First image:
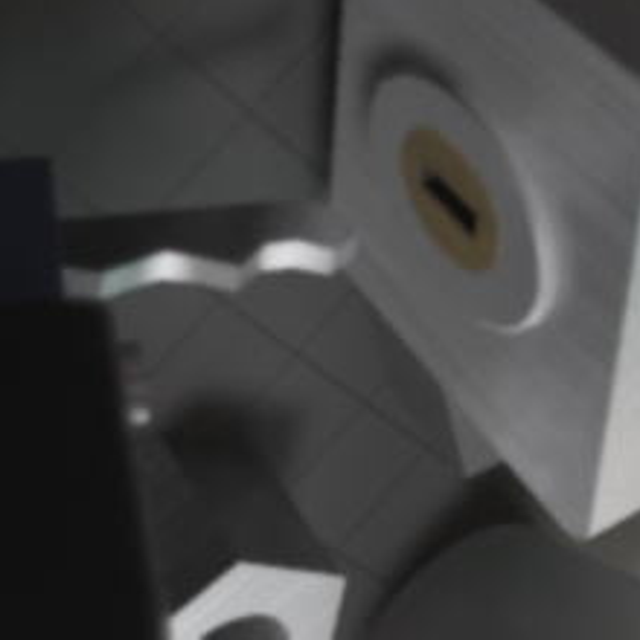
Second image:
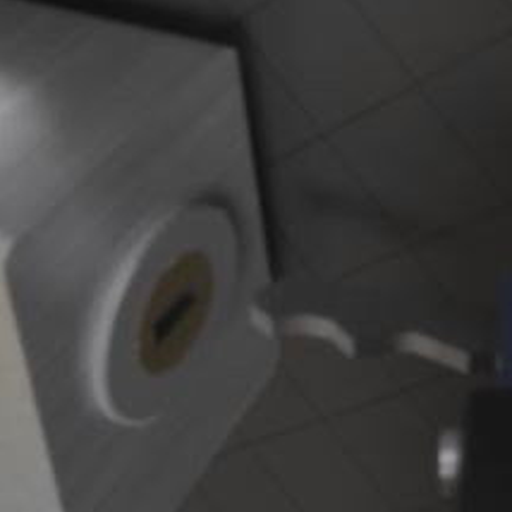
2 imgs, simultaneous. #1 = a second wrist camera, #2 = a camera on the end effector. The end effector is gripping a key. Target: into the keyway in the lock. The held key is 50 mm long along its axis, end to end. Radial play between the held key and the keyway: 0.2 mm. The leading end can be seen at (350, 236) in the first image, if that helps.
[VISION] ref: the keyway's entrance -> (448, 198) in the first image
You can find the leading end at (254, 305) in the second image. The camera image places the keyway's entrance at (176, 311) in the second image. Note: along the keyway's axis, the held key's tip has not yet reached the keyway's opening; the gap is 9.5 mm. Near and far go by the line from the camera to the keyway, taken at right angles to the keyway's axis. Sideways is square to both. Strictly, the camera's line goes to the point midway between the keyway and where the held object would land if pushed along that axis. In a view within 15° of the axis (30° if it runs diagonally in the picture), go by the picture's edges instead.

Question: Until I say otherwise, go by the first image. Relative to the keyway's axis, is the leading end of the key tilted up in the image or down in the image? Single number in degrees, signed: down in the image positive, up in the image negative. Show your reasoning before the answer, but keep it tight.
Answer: Leading end at (350, 236)
20 mm back along its center line: (144, 255)
If it were straight, that would be at (166, 316)
The difference has a component of 64.8 px up in the image
At about 12.61 px/mm, that's 64.8 / 12.61 = 5.1 mm
Its rear end leans asin(5.1 / 20) = 15° that way, so its leading end points down in the image
Final answer: 15
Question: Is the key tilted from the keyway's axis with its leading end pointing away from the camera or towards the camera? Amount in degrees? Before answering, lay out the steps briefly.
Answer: If it were straight, the key would be seen about 62° from end-on
It's seen about 67° from end-on
Its rear end leans 67 - 62 = 5° away from the camera, so its leading end points towards the camera
Final answer: Towards, 5°
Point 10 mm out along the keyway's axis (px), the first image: (361, 235)
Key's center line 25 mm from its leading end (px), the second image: (474, 341)
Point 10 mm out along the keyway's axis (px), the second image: (250, 336)
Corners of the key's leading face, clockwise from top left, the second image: (257, 288), (258, 307), (251, 322), (250, 303)
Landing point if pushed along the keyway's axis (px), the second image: (185, 282)
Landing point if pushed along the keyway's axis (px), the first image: (431, 202)
